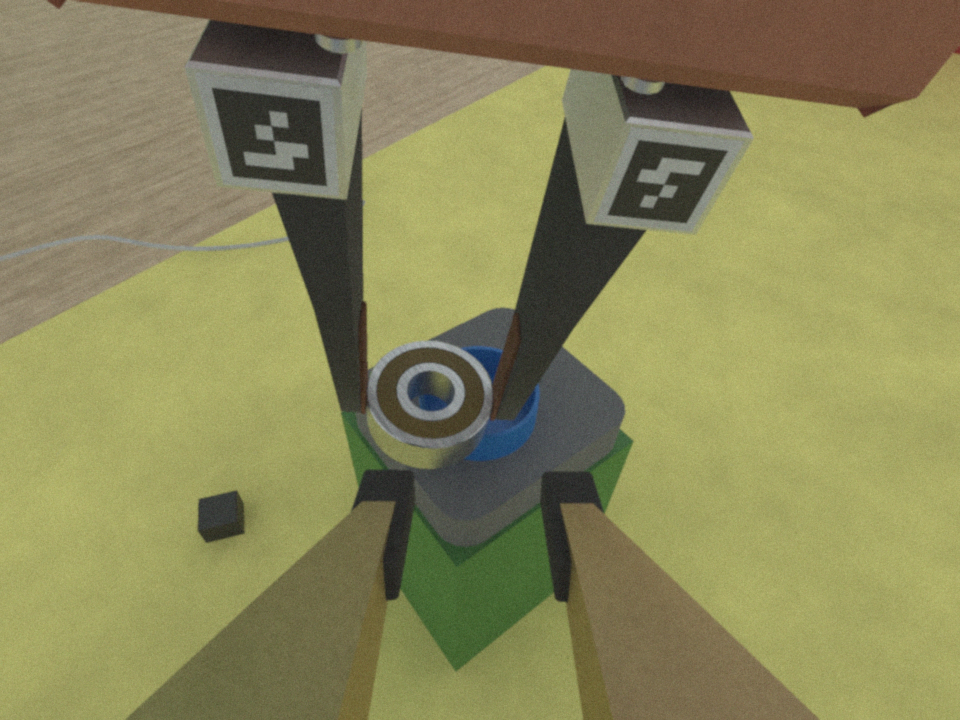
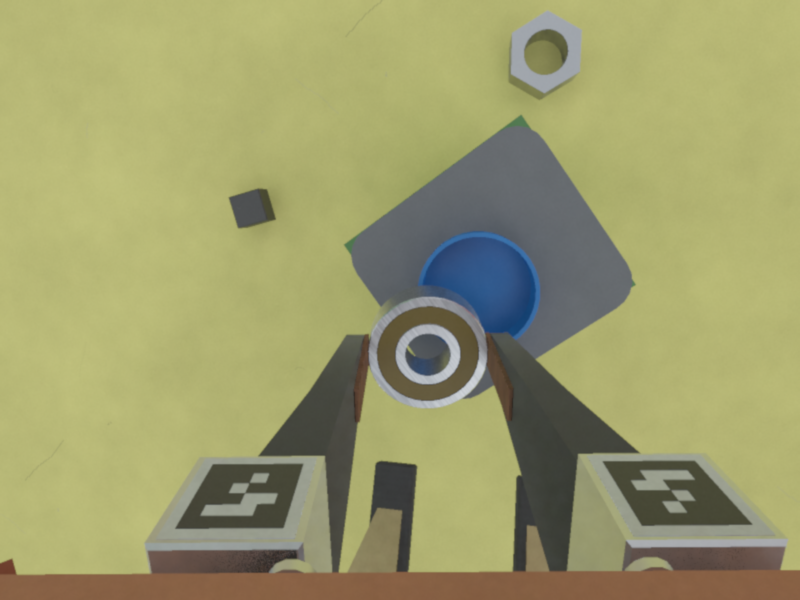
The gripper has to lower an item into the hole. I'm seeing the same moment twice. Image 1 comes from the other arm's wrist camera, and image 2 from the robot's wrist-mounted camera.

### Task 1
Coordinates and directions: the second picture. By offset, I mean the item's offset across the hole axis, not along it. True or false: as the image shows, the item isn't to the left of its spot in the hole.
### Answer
False

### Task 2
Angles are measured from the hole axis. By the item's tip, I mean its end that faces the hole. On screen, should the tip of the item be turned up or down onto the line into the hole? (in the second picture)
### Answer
down

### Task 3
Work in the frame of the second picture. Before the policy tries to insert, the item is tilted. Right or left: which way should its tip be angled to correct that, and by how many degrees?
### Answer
Right, 6.4 degrees

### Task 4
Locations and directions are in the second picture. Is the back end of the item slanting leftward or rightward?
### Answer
It slants rightward.

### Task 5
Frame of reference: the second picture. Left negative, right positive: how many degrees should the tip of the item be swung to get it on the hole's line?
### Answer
6.4°

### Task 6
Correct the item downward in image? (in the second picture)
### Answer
No

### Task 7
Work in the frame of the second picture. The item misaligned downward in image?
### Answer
Yes
